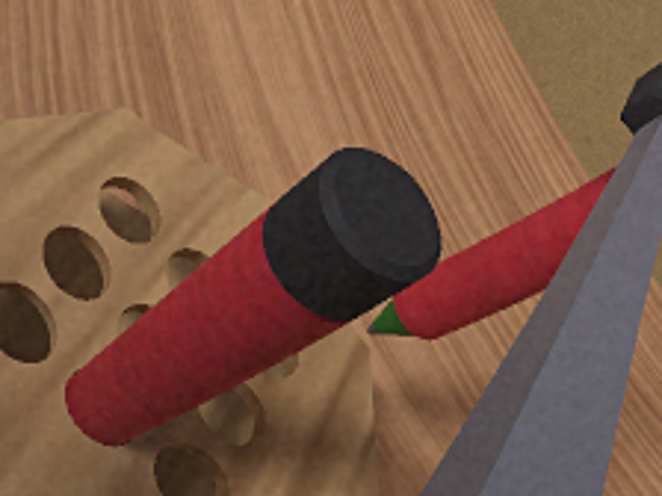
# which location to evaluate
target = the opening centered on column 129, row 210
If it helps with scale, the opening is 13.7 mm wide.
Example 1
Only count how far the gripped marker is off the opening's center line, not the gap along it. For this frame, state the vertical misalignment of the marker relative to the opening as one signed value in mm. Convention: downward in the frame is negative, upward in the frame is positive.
-46 mm
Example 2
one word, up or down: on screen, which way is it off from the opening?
down
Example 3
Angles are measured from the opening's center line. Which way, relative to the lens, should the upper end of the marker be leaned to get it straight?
Toward the lens
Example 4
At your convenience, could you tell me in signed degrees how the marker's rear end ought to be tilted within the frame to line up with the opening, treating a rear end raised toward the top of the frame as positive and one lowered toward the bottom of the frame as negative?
+4°
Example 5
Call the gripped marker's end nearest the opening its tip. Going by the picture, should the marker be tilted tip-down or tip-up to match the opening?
tip-down
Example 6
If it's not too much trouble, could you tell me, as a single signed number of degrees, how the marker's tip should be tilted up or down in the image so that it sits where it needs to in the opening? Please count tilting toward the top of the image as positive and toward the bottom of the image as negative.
-4°
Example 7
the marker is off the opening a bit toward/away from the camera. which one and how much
away, 25 mm
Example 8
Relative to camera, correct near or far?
Near
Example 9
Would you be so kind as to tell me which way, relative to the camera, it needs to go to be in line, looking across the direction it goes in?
Toward the camera
